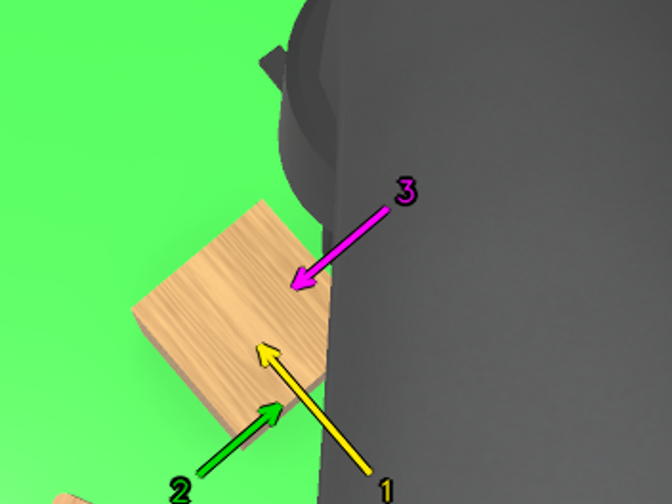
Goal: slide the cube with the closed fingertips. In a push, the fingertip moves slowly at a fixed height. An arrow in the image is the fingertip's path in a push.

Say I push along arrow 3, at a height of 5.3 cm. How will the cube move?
It slides along with almost no turn.
